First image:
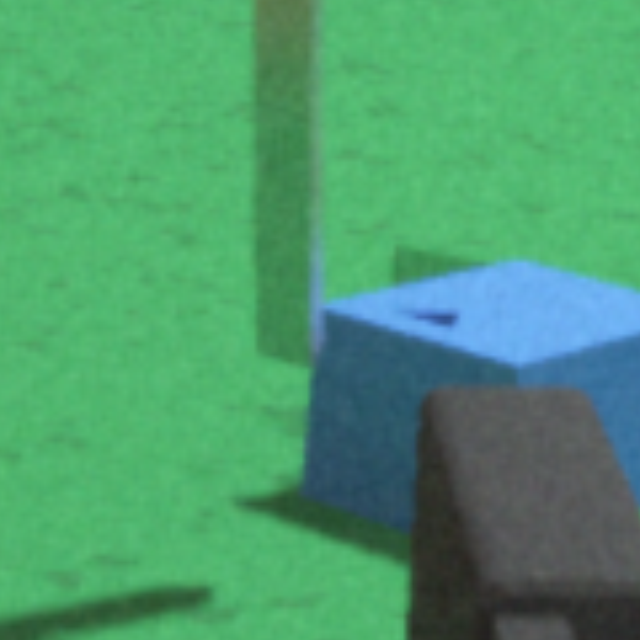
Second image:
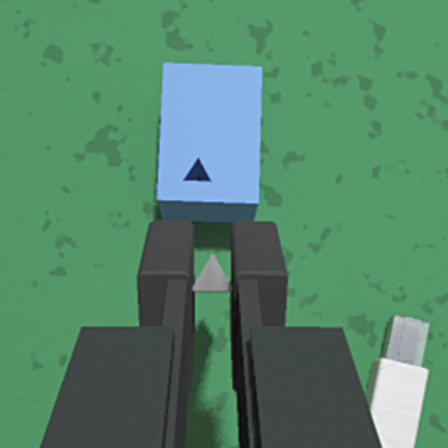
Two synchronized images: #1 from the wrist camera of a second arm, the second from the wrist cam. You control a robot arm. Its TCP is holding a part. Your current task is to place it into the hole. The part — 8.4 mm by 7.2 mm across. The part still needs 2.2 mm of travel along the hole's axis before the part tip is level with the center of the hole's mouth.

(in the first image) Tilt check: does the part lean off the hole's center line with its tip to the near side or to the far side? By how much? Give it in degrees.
6° to the far side
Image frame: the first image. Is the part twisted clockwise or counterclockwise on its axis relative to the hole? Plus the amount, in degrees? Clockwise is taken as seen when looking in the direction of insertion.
2° counterclockwise
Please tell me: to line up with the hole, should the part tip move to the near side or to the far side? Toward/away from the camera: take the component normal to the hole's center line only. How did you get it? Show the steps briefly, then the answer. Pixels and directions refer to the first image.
The first image: tip at (296, 355), hole at (436, 317)
The second image: tip at (212, 285), hole at (197, 173)
Let g be the gap along the axis, d the offset away from the first image's camera, and s the offset to the right in the first image
s ≈ -16.5 mm
In the first image it looks -6.1 mm out along the axis: 0.97 g + 0.25 d + 0.01 s = -6.1
In the second image it looks -33.5 mm out along the axis: 0.31 g + 0.82 d + 0.48 s = -33.5
Solving: g = 2.1 mm, d = -32.0 mm
So: far side
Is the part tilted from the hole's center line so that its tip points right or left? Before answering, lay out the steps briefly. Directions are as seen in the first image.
Tip at (296, 355)
30 mm back along its center line: (296, 107)
If it were straight, that would be at (318, 101)
The difference has a component of 20.2 px left
At about 8.9 px/mm, that's 20.2 / 8.9 = 2.3 mm
Its rear end leans asin(2.3 / 30) = 4° that way, so its tip points right
So: right
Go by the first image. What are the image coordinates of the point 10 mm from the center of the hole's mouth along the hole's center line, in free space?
(443, 241)
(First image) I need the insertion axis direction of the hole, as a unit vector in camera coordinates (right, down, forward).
[-0.07, 0.93, 0.36]
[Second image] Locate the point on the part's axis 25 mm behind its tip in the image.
(212, 283)
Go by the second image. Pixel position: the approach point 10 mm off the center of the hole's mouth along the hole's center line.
(196, 162)
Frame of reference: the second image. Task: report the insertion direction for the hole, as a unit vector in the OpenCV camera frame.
[-0.02, 0.16, 0.99]
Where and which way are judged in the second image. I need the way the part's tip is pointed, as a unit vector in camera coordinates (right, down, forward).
[-0.02, 0.03, 1.00]
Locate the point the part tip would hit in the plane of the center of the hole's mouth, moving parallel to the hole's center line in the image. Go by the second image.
(212, 286)
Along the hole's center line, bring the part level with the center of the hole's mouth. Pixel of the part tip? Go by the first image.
(294, 373)
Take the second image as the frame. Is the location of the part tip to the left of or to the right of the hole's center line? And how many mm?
4.8 mm right
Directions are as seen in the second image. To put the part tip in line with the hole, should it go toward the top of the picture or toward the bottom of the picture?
up
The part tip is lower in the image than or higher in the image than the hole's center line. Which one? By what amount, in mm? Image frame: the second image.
35.8 mm lower
